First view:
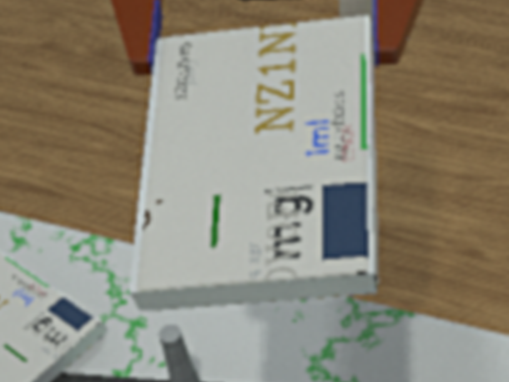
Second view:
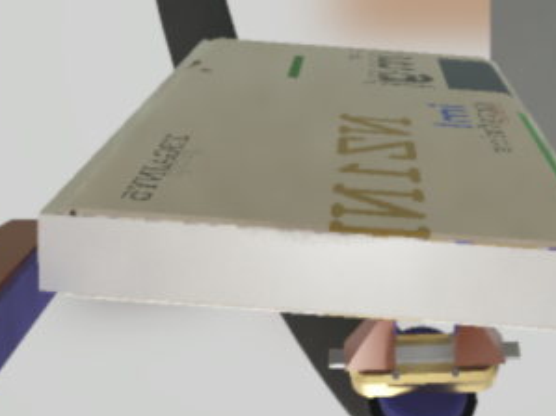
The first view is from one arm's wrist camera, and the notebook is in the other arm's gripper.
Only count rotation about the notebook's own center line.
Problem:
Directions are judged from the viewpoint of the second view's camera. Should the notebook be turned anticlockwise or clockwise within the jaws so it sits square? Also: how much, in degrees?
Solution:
5 degrees anticlockwise
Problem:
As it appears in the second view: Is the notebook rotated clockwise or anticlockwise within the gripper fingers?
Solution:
Clockwise
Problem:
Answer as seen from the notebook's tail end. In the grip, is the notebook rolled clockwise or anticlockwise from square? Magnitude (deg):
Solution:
5 degrees clockwise
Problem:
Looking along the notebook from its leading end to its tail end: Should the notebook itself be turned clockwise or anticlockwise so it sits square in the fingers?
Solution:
Clockwise
